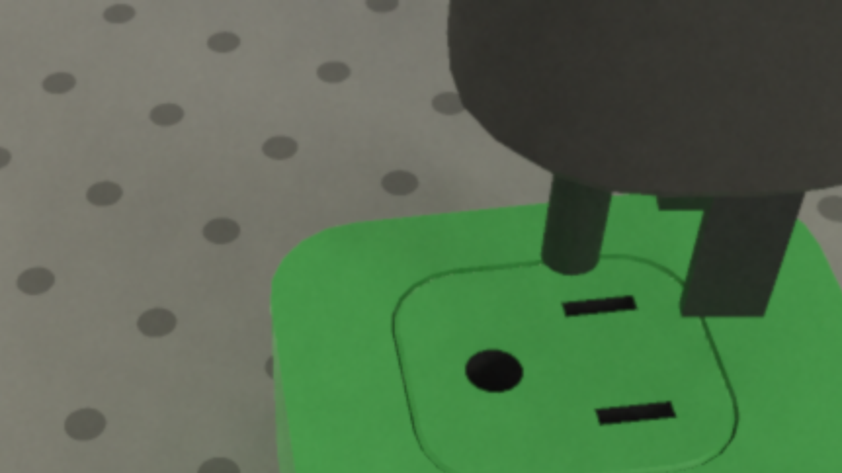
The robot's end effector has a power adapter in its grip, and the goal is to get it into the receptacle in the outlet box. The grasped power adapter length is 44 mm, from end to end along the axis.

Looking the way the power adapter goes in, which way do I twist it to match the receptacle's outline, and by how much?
Counterclockwise, 8°
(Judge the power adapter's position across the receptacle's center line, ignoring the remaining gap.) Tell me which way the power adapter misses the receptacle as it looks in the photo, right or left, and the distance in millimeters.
Right, 4.7 millimeters
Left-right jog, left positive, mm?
4.7 mm
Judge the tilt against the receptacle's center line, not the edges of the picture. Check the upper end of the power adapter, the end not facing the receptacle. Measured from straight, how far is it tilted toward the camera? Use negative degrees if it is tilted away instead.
-3°
